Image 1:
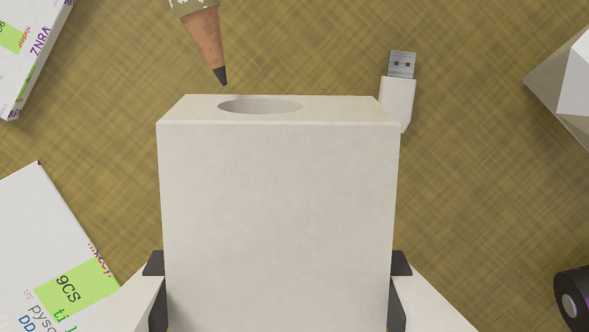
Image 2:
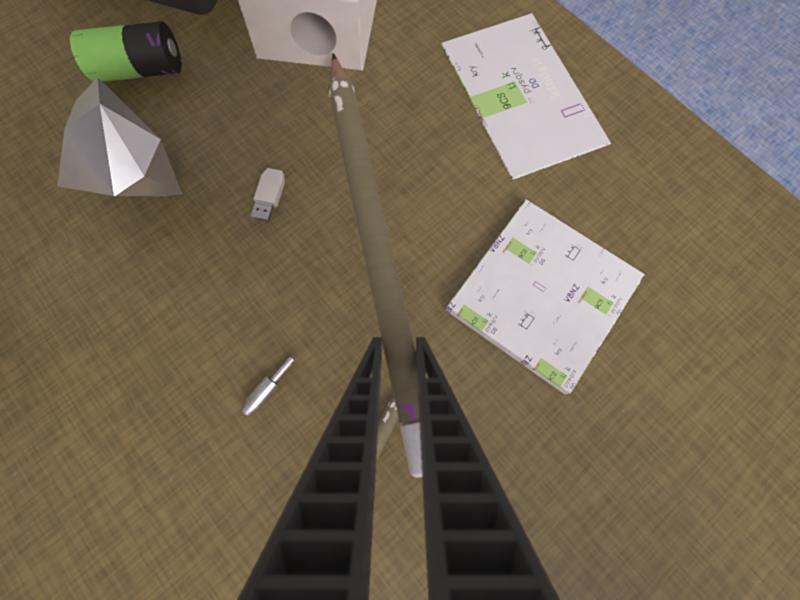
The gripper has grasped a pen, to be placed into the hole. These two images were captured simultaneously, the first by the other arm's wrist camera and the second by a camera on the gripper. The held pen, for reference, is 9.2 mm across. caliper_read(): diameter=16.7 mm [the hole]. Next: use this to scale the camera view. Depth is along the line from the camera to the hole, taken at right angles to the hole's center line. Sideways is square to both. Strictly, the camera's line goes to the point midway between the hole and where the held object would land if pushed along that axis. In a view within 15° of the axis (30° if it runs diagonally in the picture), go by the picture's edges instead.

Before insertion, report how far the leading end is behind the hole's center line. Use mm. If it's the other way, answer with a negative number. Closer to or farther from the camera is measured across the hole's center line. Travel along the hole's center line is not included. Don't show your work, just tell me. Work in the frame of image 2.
1.6
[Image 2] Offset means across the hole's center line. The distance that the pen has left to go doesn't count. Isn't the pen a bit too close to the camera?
No
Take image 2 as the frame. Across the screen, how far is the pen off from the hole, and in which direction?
8.3 mm to the right
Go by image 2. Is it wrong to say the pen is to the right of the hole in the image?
No
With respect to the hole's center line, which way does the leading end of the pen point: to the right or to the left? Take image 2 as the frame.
Left
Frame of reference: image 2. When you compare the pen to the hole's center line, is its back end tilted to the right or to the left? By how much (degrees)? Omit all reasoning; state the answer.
Right, 19 degrees
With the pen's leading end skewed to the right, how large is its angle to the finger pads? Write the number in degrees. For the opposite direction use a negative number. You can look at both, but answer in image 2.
-13
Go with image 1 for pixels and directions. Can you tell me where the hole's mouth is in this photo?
(260, 105)
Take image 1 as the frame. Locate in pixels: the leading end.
(225, 85)
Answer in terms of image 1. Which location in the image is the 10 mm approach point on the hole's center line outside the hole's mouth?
(260, 53)
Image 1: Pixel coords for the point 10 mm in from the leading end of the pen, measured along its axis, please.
(207, 36)
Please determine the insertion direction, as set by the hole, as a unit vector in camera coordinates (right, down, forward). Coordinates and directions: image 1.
[-0.02, 0.96, 0.29]
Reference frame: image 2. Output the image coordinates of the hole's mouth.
(313, 34)
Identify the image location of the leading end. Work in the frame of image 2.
(333, 54)
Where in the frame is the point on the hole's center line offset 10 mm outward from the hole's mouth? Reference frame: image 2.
(308, 55)
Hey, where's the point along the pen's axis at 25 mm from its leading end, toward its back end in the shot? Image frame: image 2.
(345, 109)
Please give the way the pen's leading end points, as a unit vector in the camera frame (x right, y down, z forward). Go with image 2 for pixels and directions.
[-0.22, -0.94, 0.27]
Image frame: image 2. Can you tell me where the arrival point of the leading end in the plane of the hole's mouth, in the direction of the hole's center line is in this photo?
(334, 47)
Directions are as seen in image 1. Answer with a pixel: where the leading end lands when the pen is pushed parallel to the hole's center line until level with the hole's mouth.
(225, 101)
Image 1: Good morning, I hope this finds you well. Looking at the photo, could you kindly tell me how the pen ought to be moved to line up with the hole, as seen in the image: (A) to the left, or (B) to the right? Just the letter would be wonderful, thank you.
B
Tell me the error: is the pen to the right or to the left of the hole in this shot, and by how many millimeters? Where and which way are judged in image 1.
To the left, 6.9 millimeters
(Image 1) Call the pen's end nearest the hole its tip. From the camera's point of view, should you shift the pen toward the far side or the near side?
The near side
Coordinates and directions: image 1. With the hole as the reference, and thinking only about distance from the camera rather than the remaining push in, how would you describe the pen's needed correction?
Closer to the camera
